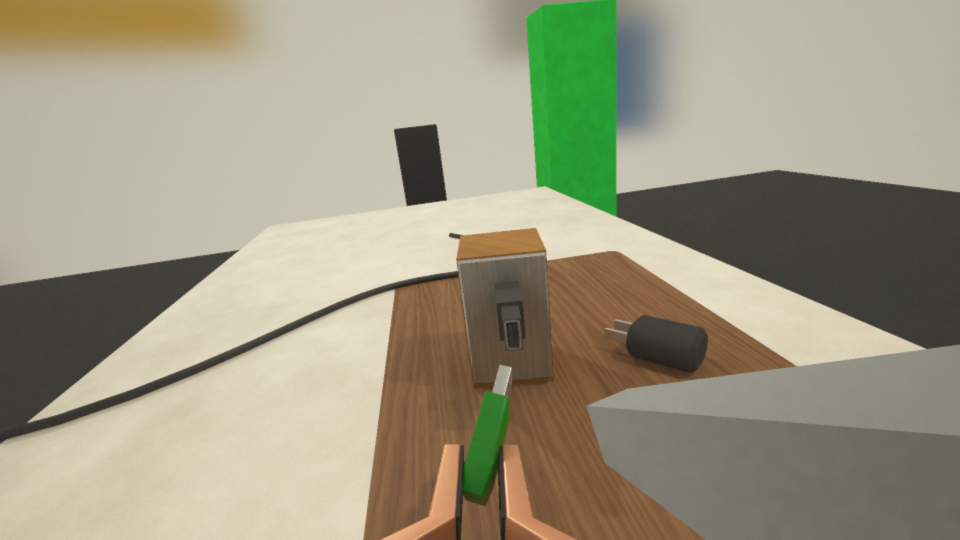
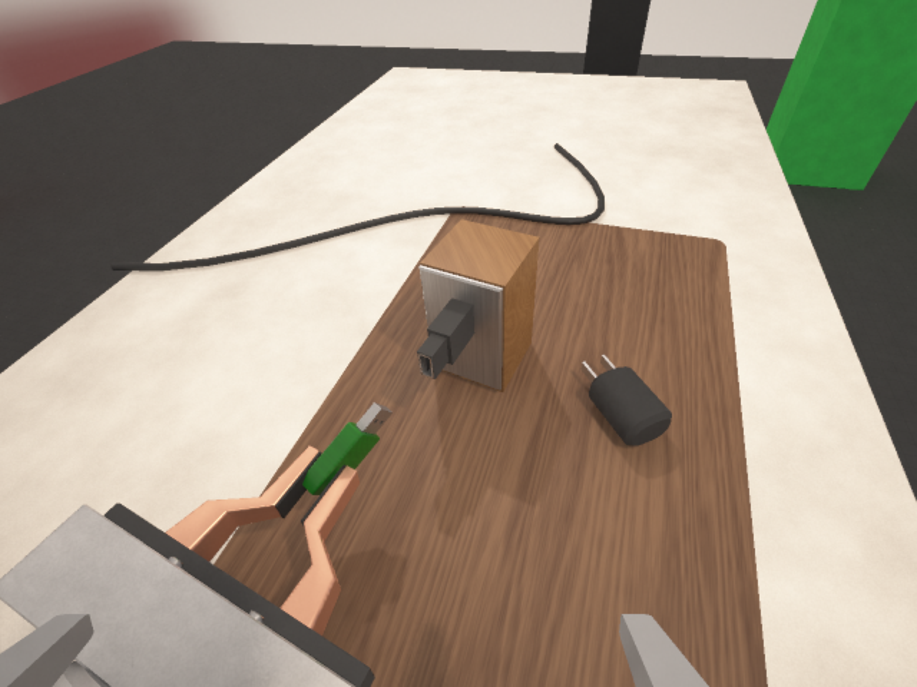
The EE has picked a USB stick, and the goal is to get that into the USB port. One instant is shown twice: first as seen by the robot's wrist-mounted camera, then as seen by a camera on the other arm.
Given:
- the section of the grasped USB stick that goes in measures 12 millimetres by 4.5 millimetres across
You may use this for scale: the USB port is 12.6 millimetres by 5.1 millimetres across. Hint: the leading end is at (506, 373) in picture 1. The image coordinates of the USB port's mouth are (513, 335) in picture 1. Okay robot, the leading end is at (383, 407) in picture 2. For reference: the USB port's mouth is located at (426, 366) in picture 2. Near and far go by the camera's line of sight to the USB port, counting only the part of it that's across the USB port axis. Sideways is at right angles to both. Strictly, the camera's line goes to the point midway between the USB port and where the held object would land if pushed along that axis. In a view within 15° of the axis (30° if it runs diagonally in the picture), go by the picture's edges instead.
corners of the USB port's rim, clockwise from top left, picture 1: (505, 322), (517, 321), (520, 347), (508, 348)
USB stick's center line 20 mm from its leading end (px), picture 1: (492, 426)
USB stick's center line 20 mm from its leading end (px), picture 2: (352, 445)
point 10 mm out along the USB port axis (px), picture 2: (414, 381)
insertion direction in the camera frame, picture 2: [0.45, -0.65, 0.62]
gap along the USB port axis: 27.3 mm
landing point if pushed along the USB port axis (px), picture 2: (417, 363)
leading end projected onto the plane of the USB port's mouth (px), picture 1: (502, 336)
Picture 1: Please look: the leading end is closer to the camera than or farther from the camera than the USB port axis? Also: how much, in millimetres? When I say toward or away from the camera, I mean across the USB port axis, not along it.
0.1 mm farther
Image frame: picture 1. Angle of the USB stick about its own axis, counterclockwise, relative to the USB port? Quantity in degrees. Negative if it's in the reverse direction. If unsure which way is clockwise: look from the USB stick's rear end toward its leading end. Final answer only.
-6
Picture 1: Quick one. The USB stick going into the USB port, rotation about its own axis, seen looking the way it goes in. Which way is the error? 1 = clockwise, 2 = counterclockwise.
1
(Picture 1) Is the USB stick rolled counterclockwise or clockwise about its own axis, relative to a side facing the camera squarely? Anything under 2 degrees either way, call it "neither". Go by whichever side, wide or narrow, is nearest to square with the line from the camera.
counterclockwise
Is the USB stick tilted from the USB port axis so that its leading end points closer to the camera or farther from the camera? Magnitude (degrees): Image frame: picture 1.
30 degrees closer
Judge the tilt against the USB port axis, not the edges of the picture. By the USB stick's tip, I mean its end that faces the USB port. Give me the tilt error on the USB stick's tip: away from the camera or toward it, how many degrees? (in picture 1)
Toward the camera, 30°
